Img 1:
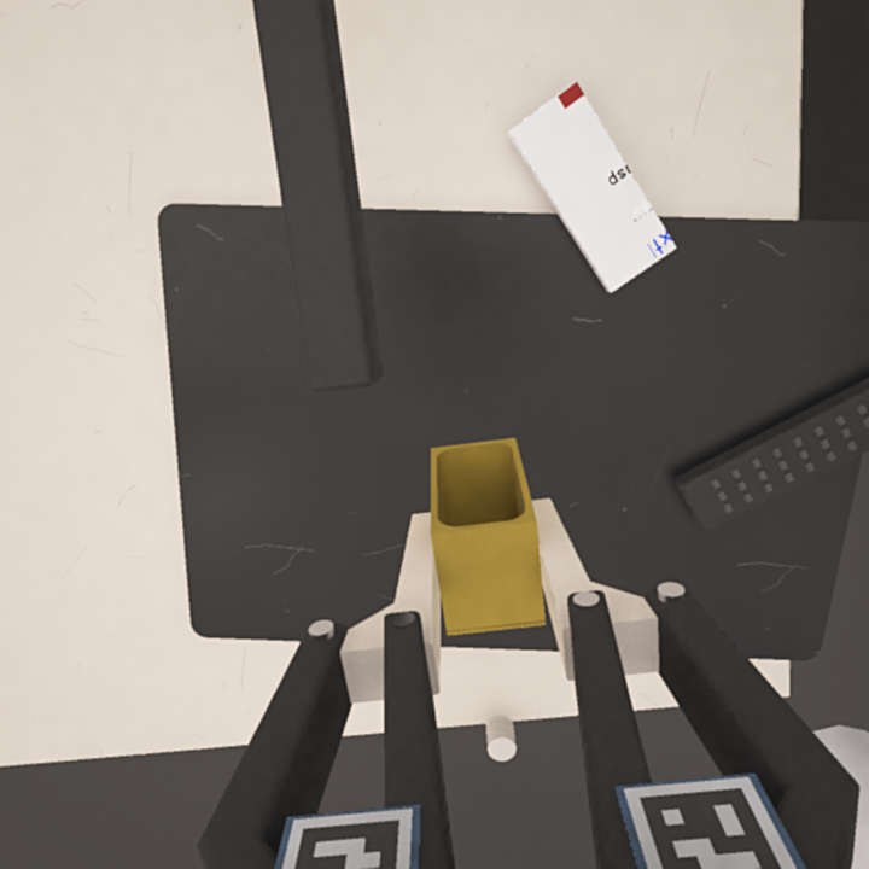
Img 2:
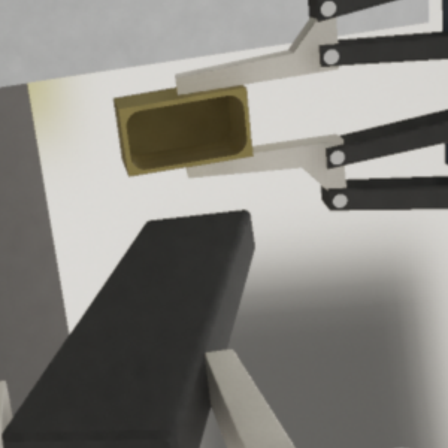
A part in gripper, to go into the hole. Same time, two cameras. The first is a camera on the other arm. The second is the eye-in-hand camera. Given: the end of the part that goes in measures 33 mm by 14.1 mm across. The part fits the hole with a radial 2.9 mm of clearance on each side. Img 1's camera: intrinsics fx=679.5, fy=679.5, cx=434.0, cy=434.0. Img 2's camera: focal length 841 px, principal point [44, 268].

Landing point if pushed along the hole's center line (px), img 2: [186, 212]
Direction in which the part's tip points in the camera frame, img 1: [0.12, 0.99, 0.12]
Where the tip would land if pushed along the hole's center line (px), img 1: [370, 486]
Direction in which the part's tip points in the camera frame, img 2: [0.31, -0.35, 0.88]
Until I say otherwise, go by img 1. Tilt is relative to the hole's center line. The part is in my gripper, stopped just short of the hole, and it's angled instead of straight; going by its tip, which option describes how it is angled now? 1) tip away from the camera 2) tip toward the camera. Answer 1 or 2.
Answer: 2
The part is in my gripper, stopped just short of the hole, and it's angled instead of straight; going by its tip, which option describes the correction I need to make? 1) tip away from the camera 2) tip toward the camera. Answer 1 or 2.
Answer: 1
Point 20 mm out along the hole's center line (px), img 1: [468, 405]
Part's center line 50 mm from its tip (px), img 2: [170, 296]
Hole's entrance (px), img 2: [186, 133]
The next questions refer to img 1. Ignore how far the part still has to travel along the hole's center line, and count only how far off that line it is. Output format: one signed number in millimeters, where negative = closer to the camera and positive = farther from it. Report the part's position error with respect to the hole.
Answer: 5.8
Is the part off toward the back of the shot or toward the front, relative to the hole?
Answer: Toward the back
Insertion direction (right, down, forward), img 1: [0.13, 0.90, 0.42]
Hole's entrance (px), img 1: [477, 480]
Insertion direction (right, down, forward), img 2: [0.00, -0.33, 0.95]
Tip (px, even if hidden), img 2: [199, 235]
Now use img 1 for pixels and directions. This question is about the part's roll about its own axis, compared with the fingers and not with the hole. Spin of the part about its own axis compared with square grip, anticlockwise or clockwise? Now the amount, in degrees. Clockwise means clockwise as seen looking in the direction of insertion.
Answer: Anticlockwise, 3°
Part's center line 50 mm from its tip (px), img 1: [320, 166]
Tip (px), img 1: [350, 387]
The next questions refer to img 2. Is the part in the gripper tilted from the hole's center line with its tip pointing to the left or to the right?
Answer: Right
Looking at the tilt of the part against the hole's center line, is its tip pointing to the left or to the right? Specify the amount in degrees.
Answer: Right, 18°
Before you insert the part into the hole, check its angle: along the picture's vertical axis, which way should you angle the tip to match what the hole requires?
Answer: Down
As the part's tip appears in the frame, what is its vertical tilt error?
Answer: Tip tilted up
